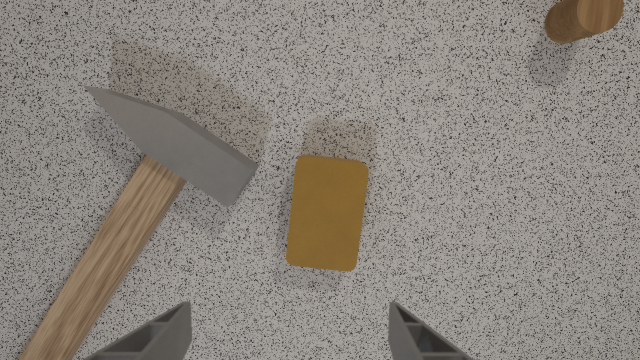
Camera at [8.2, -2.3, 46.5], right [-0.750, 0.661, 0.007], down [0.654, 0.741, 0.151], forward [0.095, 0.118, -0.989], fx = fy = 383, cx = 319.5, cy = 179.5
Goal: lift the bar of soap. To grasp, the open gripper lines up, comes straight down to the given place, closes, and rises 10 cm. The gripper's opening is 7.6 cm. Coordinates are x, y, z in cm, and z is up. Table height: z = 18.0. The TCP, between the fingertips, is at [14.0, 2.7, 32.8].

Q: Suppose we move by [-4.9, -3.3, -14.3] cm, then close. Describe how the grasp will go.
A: A finger catches its edge, and pushes it aside.

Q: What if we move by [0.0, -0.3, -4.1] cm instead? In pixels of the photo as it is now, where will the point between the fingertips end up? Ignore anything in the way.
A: [292, 274]
